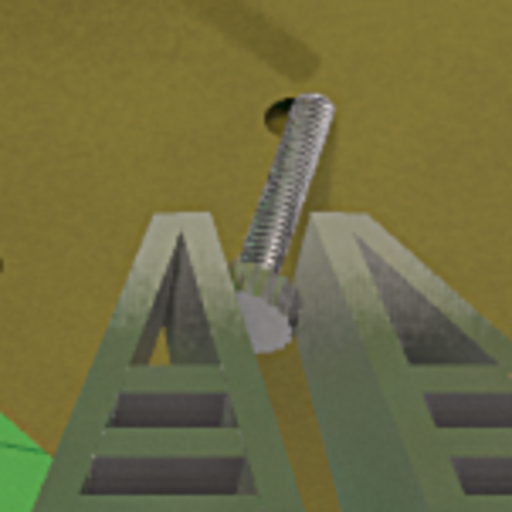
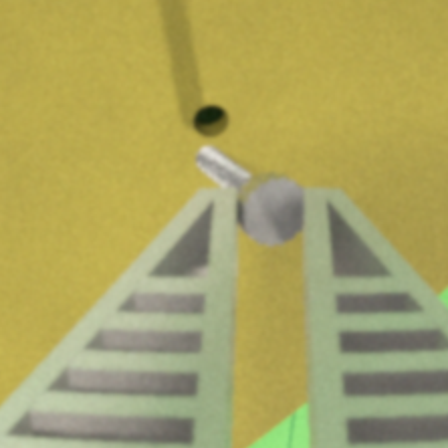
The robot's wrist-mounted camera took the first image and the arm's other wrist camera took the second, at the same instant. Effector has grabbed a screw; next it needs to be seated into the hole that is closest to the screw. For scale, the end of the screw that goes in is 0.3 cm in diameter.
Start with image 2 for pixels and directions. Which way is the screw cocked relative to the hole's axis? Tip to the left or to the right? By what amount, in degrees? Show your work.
Tip at (207, 158)
20 mm back along its center line: (275, 211)
If it were straight, that would be at (229, 248)
The difference has a component of 54.1 px to the right
At about 10.14 px/mm, that's 54.1 / 10.14 = 5.3 mm
Its back end leans asin(5.3 / 20) = 15° that way, so its tip points to the left
So: 15° left
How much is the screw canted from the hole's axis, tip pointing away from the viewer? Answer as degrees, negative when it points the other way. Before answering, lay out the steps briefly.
Tip at (207, 158)
20 mm back along its center line: (275, 211)
If it were straight, that would be at (229, 248)
The difference has a component of 19.1 px toward the viewer
At about 8.52 px/mm, that's 19.1 / 8.52 = 2.2 mm
Its back end leans asin(2.2 / 20) = 6° that way, so its tip points away from the viewer
So: +6
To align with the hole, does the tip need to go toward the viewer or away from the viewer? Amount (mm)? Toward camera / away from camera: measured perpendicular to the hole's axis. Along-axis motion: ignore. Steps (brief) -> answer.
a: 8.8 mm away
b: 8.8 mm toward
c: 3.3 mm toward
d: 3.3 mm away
Image 2: tip at (207, 158), hole at (211, 121)
Image 1: tip at (314, 105), hole at (292, 118)
Let g be the gap along the axis, d the offset away from image 2's camera, and s the offset to the right in image 2
s ≈ -1.5 mm
In image 2 it looks 4.0 mm out along the axis: 0.43 g + 0.9 d + 0.01 s = 4.0
In image 1 it looks -0.8 mm out along the axis: 0.66 g - 0.75 d - 0.02 s = -0.8
Solving: g = 2.5 mm, d = 3.3 mm
So: c
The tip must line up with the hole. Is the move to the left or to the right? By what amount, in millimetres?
1.5 mm right
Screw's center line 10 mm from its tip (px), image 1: (279, 208)
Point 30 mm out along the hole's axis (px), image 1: (303, 427)
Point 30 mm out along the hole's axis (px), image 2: (247, 257)
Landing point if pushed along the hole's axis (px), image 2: (205, 148)
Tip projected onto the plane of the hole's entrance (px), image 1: (313, 84)
